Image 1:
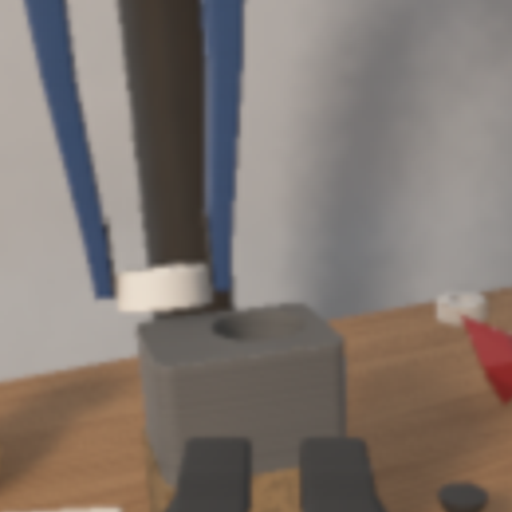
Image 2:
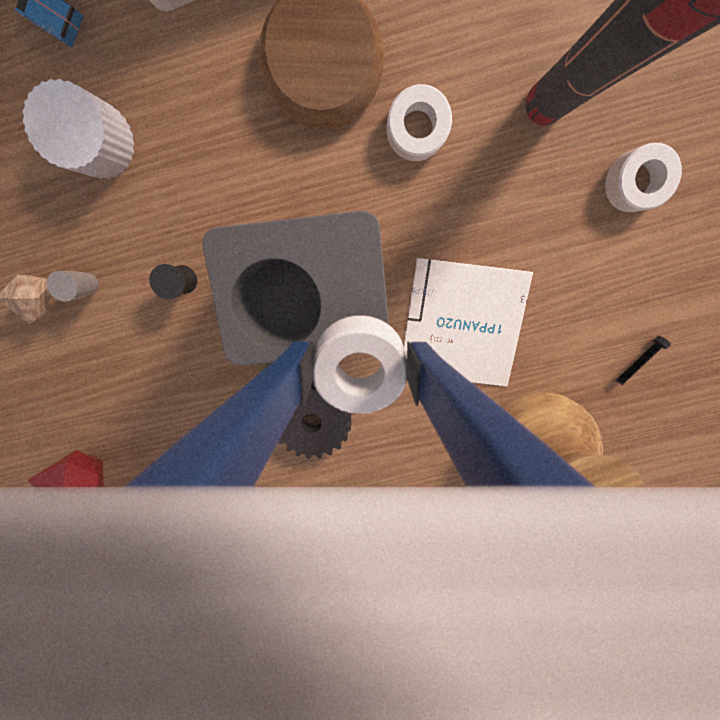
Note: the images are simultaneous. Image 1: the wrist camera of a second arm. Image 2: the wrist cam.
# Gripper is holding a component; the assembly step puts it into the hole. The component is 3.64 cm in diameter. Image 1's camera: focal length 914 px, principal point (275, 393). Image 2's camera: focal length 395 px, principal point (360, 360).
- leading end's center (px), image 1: (165, 305)
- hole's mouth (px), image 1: (259, 325)
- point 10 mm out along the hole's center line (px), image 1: (257, 299)
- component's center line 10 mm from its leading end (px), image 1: (162, 279)
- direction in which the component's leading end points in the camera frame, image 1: [0.08, 0.98, 0.18]
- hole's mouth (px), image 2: (276, 304)
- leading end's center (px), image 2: (360, 357)
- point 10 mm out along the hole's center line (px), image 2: (270, 307)
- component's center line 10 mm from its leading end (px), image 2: (359, 369)
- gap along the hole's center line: 5.0 mm
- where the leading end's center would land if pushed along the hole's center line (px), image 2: (360, 354)
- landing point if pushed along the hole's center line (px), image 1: (166, 317)
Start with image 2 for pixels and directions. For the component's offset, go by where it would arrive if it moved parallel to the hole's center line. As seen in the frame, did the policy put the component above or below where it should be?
Below
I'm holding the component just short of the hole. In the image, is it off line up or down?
down
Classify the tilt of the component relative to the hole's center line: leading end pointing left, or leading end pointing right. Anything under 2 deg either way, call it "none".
none
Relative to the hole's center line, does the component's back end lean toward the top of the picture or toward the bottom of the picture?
down
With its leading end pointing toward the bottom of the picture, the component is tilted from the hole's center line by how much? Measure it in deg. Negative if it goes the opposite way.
-12
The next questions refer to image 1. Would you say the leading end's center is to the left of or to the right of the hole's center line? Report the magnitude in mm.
left, 35.7 mm
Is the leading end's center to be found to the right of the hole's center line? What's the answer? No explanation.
no
